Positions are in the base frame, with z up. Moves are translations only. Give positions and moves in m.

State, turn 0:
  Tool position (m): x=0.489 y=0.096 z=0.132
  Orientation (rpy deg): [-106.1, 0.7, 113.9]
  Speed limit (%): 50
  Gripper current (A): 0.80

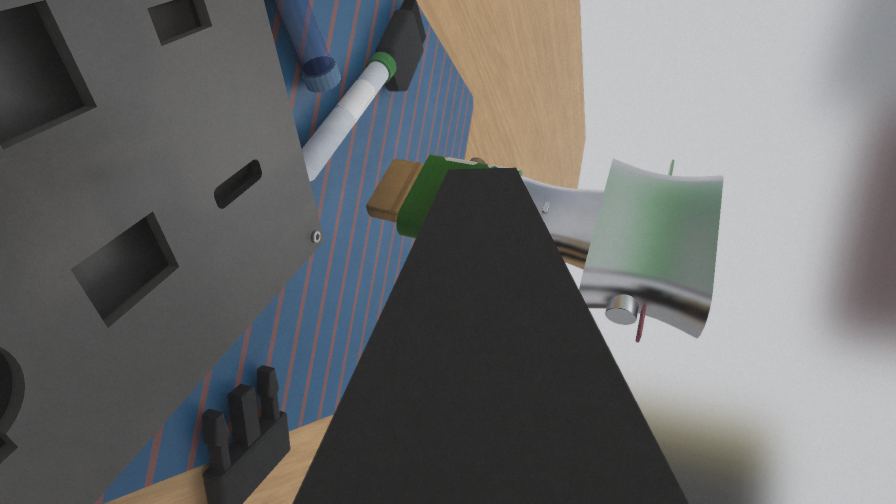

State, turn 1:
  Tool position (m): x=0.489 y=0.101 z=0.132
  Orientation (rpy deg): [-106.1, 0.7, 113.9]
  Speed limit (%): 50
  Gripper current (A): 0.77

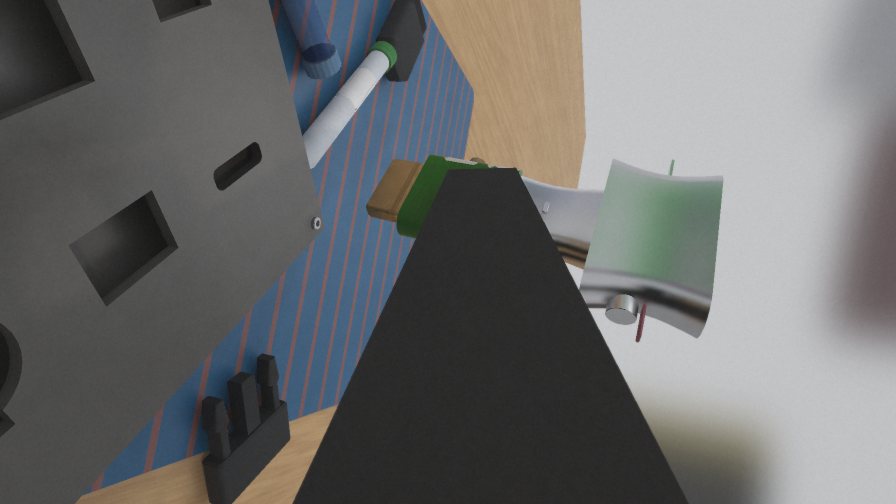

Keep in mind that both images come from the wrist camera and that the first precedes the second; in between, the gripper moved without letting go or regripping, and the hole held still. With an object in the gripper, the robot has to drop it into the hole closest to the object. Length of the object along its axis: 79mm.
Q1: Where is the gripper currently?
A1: x=0.489 y=0.101 z=0.132

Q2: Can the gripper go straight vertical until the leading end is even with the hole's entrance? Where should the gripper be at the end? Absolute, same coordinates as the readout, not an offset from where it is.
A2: x=0.489 y=0.101 z=0.085

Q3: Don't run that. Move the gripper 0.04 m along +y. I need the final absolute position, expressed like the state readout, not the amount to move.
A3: x=0.489 y=0.141 z=0.132
